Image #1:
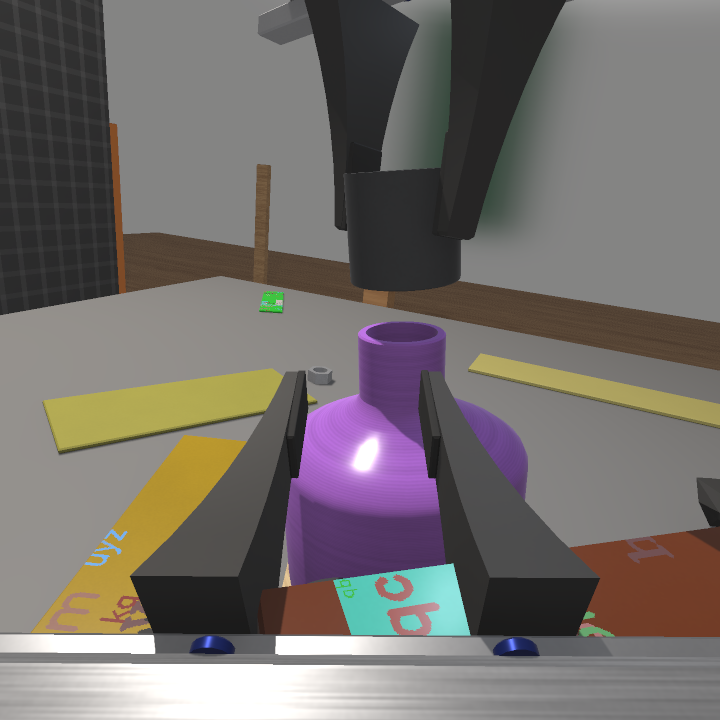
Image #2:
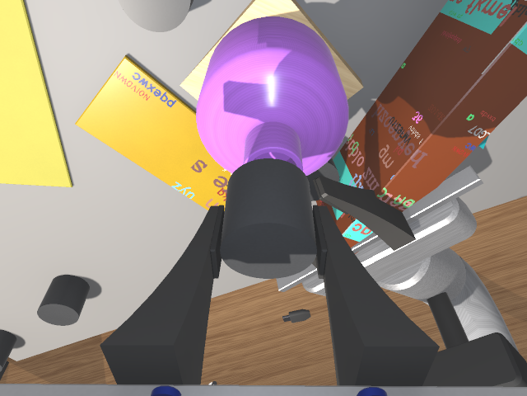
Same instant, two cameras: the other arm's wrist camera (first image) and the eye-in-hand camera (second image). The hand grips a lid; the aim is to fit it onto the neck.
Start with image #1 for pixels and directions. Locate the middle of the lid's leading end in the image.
[405, 279]

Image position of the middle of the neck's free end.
[401, 331]

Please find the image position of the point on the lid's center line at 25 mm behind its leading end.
[402, 179]

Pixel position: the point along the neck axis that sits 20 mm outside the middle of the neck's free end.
[402, 256]

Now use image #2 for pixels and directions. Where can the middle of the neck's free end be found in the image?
[273, 172]

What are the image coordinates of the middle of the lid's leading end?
[268, 189]

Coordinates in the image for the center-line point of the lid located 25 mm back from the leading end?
[268, 247]

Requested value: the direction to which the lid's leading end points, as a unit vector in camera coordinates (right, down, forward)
[0.01, -0.72, 0.69]

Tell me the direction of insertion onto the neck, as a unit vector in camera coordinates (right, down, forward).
[0.01, -0.69, 0.72]

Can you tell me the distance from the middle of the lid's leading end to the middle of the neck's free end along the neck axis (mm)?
13.5 mm

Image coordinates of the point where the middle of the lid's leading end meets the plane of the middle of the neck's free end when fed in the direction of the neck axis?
[268, 165]

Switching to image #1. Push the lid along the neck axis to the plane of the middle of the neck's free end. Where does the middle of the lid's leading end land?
[404, 328]

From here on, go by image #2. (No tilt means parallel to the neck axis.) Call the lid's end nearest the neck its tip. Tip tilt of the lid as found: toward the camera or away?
As found, the tip is tilted 3° toward the camera.

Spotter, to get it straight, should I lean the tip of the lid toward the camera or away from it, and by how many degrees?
Away from the camera, 3°

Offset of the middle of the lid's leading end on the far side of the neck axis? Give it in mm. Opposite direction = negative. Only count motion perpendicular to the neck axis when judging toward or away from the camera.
-3.3

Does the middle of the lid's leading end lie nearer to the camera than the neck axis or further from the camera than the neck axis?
Nearer

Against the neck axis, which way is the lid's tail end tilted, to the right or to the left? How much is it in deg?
0°

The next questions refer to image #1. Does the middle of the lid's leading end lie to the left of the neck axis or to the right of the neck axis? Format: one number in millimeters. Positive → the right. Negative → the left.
0.8

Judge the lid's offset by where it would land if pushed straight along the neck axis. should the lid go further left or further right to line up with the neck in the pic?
further left
